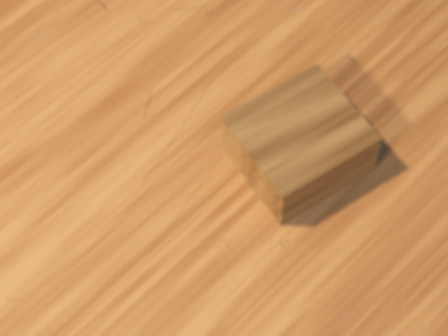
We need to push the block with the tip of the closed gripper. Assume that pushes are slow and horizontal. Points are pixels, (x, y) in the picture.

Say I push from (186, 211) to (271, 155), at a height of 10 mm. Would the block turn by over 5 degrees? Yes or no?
No
